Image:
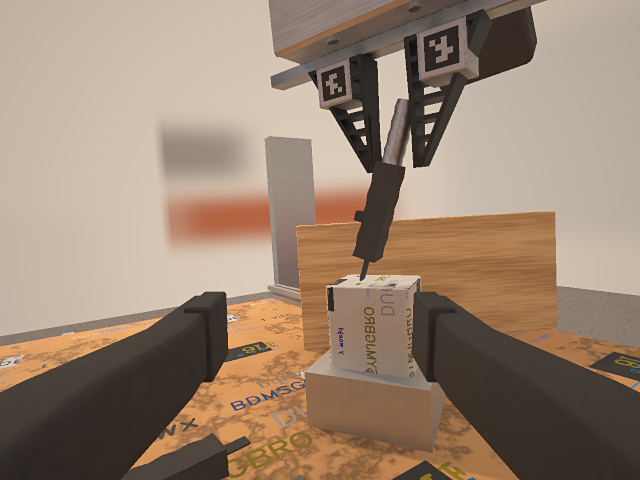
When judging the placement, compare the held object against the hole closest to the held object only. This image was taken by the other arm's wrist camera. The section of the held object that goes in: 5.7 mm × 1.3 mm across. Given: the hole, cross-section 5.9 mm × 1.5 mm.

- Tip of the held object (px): (361, 279)
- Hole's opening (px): (358, 284)
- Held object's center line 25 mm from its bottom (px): (375, 228)
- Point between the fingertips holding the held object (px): (397, 170)
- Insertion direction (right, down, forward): [0.06, 1.00, 0.06]
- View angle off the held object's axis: 71 degrees
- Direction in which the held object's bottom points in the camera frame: [-0.20, 0.95, 0.25]
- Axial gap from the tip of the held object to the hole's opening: 2.8 mm
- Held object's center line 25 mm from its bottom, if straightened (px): (359, 225)
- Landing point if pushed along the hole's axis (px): (362, 285)
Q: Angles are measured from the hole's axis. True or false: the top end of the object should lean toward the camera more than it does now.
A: False
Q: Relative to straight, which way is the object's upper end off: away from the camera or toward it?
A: Its upper end is off toward the camera.
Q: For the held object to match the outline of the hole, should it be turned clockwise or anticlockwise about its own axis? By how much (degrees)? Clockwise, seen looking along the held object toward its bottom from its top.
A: Hard to tell from this view: somewhere between 21 degrees clockwise and 18 degrees anticlockwise. I'd look again from closer, or from another side.
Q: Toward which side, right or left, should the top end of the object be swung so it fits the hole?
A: left
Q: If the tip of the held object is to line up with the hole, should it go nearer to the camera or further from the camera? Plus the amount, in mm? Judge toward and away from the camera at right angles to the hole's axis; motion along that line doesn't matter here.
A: Hard to tell from this view: probably between 5.0 mm nearer and 6.0 mm further. I'd look again from closer, or from another side.
